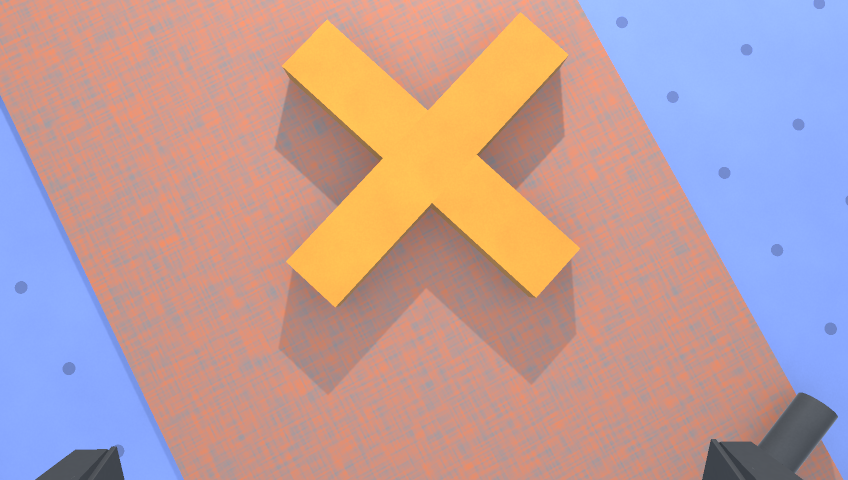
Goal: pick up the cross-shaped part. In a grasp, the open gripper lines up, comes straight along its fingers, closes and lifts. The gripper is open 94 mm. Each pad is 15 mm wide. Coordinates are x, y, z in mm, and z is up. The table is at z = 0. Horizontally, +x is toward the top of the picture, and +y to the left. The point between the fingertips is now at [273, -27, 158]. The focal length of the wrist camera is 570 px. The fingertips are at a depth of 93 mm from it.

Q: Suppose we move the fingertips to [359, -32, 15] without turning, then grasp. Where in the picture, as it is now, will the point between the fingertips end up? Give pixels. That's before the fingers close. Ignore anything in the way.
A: [426, 155]

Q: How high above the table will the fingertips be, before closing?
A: 15 mm

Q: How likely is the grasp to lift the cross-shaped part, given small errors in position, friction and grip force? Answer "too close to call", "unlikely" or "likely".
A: unlikely

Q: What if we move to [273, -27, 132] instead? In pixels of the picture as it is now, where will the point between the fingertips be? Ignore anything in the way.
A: [416, 435]

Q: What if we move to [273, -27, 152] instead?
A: [416, 467]

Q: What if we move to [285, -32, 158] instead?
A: [443, 402]
